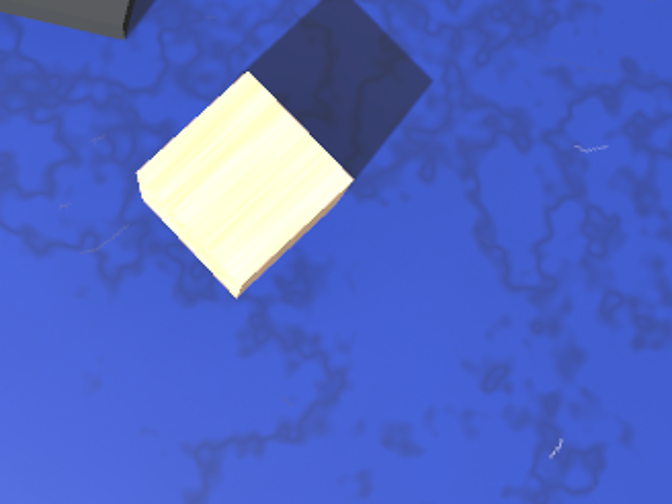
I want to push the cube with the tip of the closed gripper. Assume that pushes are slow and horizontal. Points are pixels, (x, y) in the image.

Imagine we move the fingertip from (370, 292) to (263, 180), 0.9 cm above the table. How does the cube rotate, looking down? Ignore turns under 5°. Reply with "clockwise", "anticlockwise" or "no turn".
anticlockwise
